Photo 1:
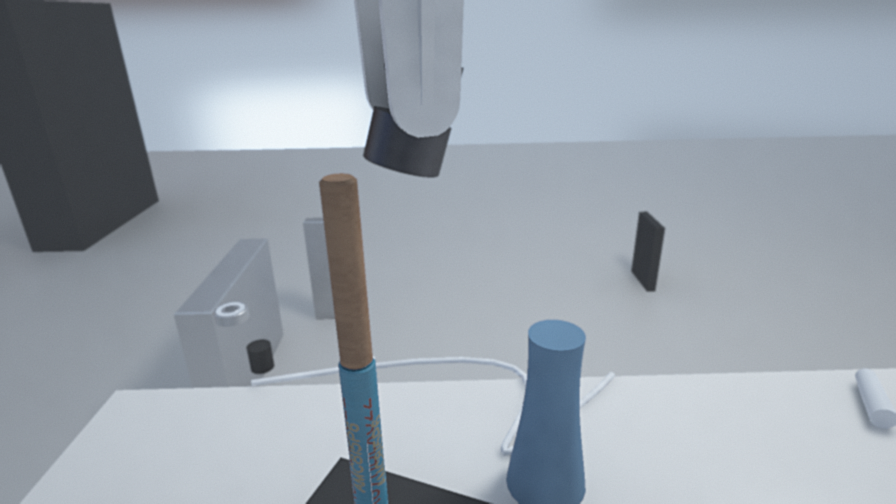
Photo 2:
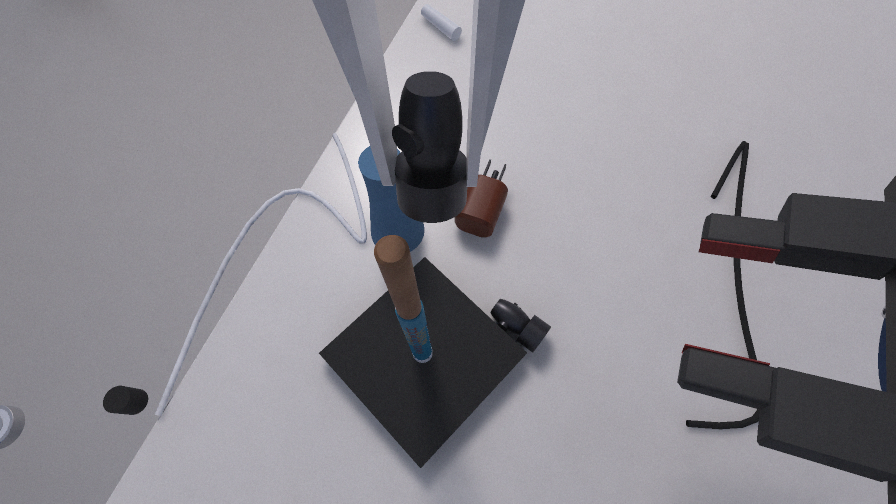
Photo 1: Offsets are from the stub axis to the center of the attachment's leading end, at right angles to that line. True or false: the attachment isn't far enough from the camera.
True
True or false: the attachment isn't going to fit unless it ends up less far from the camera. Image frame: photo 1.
False
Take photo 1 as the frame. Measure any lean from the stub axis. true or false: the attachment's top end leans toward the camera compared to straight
false
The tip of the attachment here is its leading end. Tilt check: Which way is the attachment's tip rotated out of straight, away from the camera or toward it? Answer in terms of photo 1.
The tip is rotated 3° toward the camera.
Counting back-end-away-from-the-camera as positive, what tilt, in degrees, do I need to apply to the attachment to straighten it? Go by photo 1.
-3 degrees
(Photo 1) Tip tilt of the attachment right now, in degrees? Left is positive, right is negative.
+17°
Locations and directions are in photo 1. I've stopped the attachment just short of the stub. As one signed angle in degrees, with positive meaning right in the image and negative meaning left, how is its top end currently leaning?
17°
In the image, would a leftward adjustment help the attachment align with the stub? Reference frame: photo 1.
Yes
